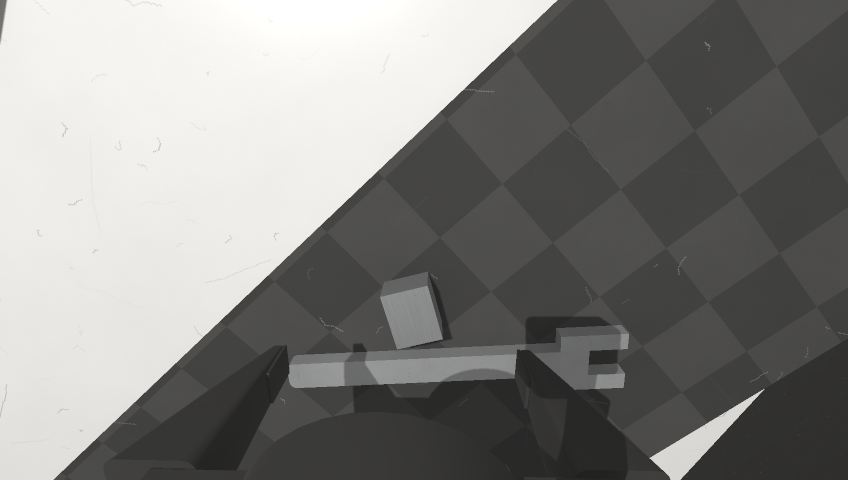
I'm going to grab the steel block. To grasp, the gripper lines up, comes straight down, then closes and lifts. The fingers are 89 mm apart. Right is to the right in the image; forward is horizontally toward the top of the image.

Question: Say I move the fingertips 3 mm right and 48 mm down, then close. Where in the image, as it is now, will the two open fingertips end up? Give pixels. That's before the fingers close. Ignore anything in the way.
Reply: (327, 303) and (502, 306)

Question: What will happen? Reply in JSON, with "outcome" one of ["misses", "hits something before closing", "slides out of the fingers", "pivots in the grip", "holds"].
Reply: {"outcome": "holds"}

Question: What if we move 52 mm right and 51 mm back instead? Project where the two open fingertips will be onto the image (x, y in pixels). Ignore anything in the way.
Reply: (421, 461) and (629, 466)
